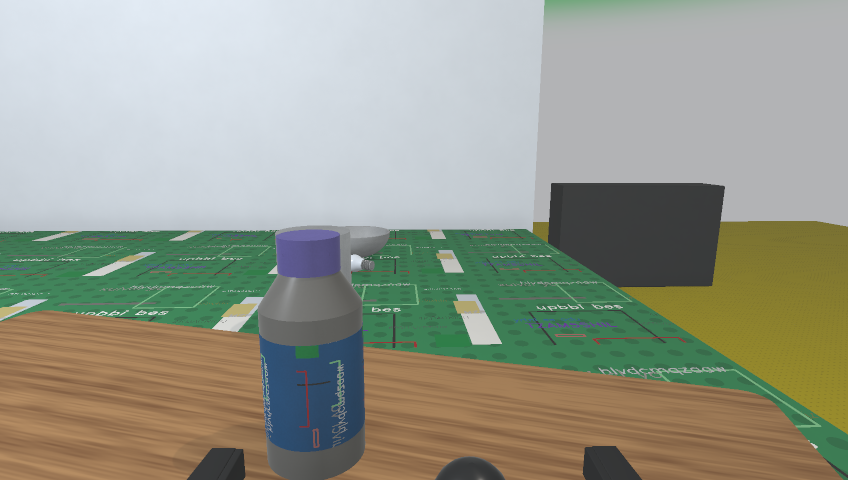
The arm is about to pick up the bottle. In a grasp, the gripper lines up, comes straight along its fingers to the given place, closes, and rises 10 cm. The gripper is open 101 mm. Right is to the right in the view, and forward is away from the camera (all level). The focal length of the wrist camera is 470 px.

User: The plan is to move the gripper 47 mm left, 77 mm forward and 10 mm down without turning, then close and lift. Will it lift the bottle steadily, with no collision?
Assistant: Yes

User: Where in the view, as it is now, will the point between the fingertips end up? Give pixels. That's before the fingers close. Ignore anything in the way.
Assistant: [317, 370]

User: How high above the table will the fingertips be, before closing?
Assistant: 46 mm

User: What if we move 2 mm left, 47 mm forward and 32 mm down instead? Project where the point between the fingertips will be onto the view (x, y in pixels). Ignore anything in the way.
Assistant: [413, 454]
